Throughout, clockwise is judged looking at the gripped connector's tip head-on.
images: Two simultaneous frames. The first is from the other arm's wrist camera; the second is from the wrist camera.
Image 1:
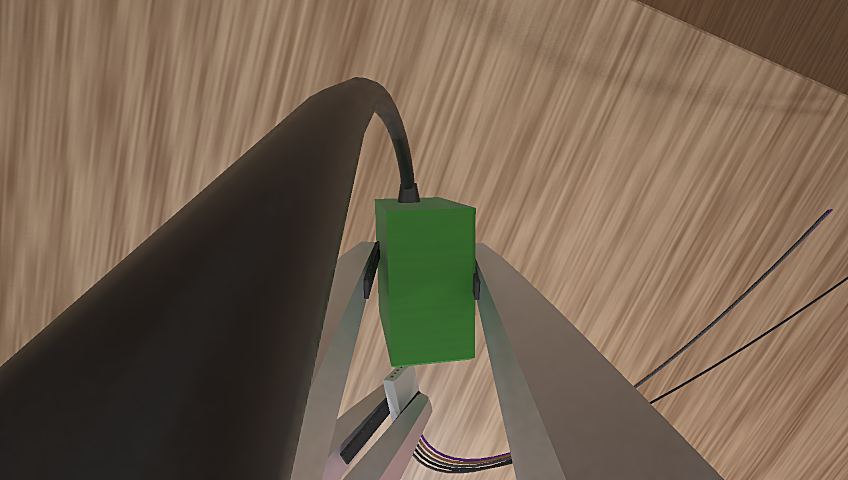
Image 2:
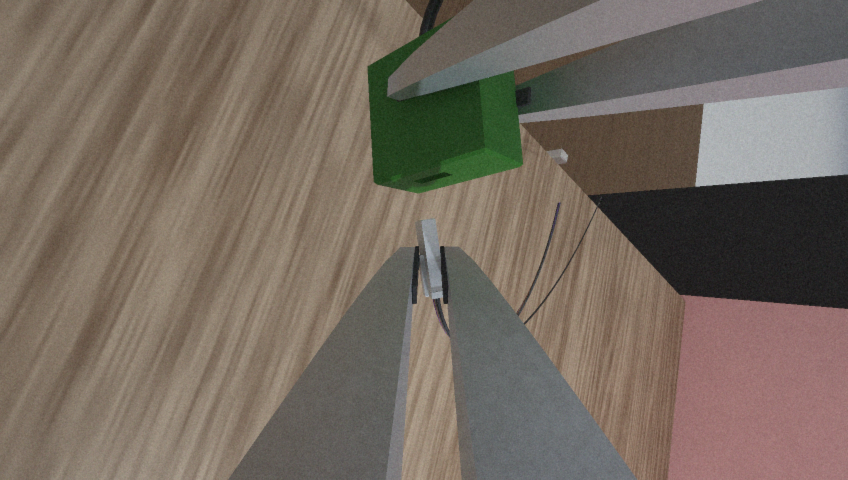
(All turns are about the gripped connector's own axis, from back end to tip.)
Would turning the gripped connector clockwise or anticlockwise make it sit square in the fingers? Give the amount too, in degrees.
clockwise, 11 degrees
